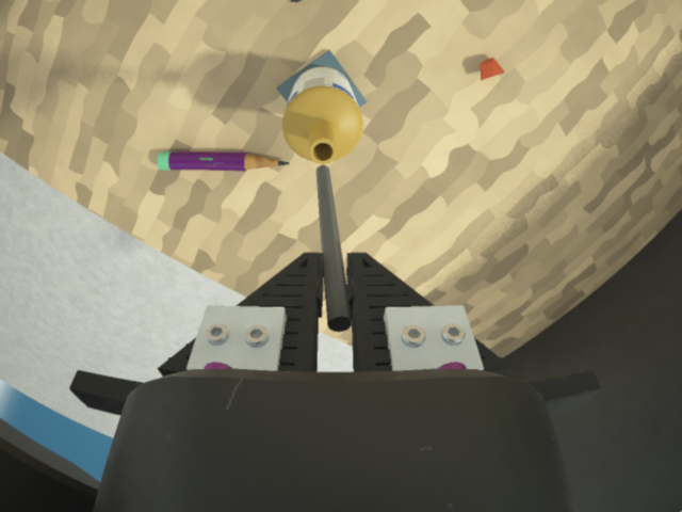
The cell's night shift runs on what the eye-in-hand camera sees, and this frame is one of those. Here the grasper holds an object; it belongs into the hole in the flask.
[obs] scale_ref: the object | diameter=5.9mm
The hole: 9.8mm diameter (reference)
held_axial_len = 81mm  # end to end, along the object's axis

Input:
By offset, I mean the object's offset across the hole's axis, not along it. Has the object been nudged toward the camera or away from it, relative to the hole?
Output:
Toward it
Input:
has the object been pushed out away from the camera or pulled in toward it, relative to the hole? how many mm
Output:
pulled in toward the camera, 1 mm
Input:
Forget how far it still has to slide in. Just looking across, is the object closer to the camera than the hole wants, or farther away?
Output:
closer
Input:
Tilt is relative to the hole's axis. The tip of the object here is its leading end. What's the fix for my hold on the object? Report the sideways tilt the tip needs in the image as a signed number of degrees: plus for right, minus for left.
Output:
2°
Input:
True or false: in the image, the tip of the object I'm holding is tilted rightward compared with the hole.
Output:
False
